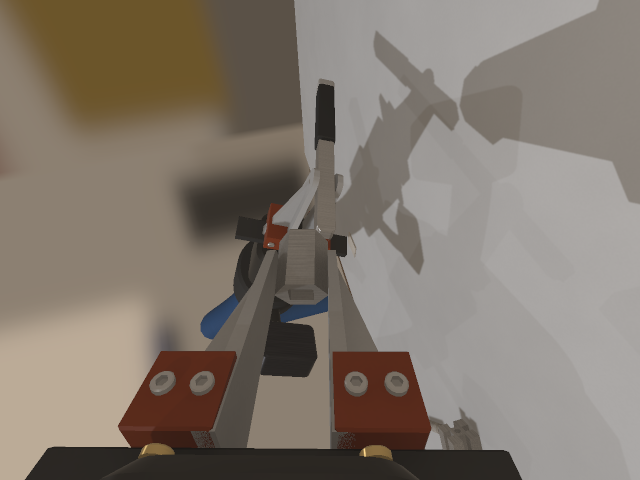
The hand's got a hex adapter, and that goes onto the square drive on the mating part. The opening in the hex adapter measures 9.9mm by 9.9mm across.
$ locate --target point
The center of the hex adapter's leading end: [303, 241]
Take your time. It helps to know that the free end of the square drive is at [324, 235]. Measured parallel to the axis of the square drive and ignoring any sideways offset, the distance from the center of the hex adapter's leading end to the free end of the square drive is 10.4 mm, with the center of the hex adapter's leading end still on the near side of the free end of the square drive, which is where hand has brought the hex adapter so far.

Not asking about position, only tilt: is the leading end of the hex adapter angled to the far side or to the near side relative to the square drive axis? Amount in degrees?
Far side, 1.6°
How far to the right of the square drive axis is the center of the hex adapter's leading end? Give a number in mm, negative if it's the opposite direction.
-9.6
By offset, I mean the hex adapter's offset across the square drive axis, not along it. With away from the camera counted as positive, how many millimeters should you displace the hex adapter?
10.2 mm
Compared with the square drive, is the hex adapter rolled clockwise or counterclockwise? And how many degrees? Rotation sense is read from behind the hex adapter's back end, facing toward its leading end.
Counterclockwise, 12.8°
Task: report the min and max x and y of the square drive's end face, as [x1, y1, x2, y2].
[315, 230, 334, 240]
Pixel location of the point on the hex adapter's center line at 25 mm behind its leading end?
[301, 293]
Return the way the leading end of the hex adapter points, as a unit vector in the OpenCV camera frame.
[0.01, -0.82, 0.57]
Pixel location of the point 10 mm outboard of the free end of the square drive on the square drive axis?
[324, 252]
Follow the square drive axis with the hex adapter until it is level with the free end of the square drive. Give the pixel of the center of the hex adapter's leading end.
[304, 222]
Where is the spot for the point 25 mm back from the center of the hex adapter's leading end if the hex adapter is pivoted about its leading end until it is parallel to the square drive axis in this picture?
[301, 294]
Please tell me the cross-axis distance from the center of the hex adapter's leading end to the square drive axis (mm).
14.0 mm
